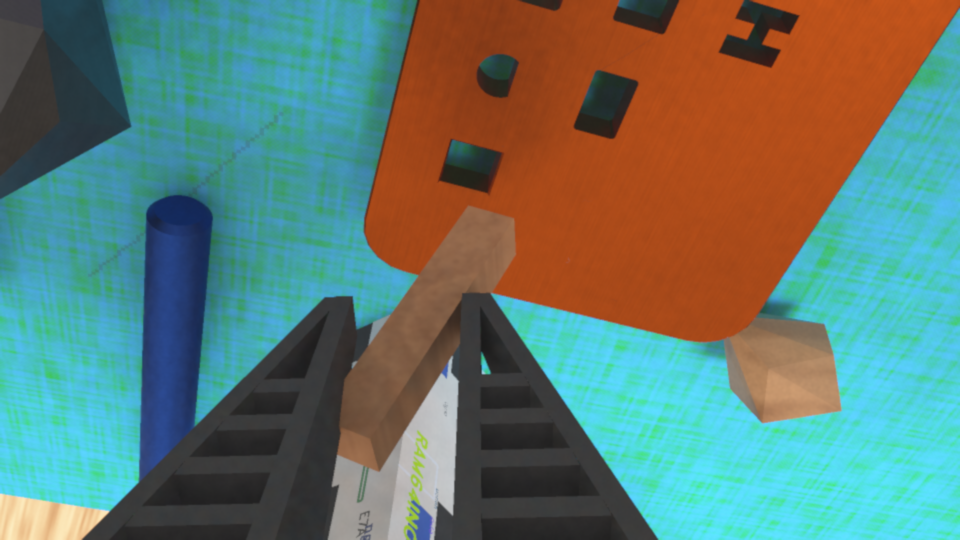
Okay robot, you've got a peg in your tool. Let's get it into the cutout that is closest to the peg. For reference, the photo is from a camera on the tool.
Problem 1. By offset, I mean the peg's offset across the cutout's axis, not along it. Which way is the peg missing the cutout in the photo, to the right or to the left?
It's missing it to the right.
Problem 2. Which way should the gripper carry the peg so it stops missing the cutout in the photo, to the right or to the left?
It should carry it to the left.
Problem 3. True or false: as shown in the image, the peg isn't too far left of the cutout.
True
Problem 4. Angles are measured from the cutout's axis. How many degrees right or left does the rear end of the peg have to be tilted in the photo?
23° right.
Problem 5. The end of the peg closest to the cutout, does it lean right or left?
It leans right.
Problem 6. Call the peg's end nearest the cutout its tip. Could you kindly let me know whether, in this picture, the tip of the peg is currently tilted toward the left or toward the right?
The tip is tilted toward the right.
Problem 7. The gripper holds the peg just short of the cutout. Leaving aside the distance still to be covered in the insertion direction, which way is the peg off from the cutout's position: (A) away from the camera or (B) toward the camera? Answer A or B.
A
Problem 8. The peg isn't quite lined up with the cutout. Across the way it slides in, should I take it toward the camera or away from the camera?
toward
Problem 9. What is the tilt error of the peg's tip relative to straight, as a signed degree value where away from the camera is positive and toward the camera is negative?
-10°
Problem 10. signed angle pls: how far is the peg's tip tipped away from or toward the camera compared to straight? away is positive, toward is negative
-10°
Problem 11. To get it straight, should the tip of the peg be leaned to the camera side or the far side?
Lean it 10° to the far side.
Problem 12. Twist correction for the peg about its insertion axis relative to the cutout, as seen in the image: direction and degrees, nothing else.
clockwise 17°
